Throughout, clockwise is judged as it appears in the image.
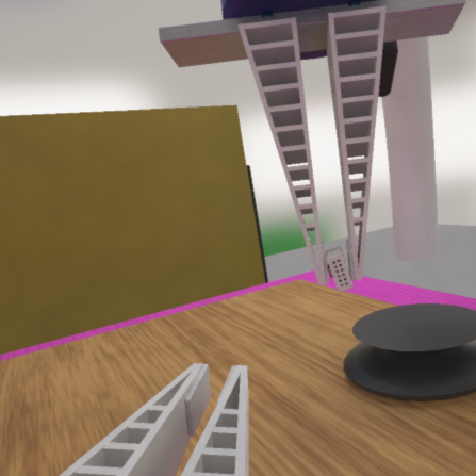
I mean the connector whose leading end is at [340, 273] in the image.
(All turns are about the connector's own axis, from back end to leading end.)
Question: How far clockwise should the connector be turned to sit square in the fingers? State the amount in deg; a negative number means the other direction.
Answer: +13
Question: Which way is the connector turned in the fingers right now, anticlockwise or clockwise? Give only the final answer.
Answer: anticlockwise
